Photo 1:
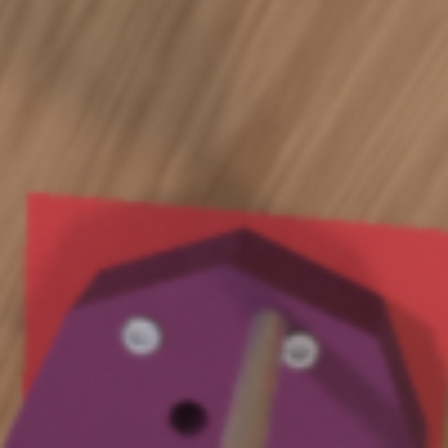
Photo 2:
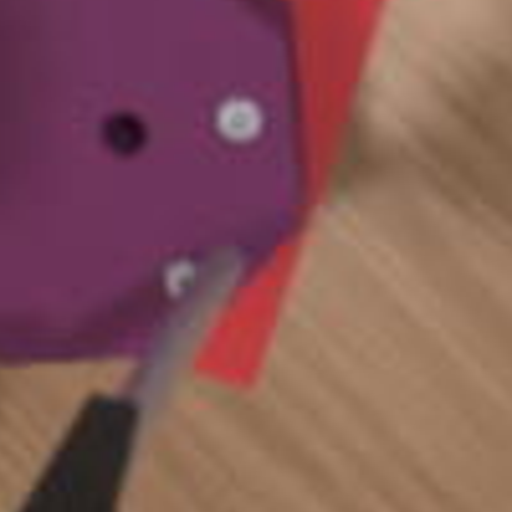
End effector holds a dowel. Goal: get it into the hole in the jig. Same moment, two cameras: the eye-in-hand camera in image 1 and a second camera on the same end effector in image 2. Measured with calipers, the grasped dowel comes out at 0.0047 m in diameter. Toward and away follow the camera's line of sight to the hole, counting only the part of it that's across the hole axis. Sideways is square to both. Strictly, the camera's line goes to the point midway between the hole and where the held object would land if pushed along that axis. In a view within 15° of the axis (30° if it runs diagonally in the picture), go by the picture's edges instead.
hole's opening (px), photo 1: [188, 420]
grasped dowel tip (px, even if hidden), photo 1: [269, 324]
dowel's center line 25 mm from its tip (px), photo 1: [244, 438]
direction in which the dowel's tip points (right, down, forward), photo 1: [-0.02, -0.37, 0.93]
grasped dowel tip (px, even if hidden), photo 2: [224, 259]
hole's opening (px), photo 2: [123, 135]
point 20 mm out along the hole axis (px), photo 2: [87, 205]
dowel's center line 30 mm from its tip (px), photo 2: [148, 392]
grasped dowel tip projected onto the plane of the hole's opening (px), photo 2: [225, 254]
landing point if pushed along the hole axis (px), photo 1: [271, 320]

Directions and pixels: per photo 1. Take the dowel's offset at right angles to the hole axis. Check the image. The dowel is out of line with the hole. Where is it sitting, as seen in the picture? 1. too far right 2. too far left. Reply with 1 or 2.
1

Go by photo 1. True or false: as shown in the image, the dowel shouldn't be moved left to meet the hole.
False

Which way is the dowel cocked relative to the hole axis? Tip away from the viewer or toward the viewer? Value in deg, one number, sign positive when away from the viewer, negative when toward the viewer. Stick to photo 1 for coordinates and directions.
-6

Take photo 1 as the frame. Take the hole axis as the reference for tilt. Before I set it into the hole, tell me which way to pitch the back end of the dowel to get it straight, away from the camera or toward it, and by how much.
Toward the camera by 6°

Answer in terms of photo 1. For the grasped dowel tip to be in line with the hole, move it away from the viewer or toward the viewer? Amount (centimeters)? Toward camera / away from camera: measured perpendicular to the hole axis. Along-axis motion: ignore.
away, 1.7 cm

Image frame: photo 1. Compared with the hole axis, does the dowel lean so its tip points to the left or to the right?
left
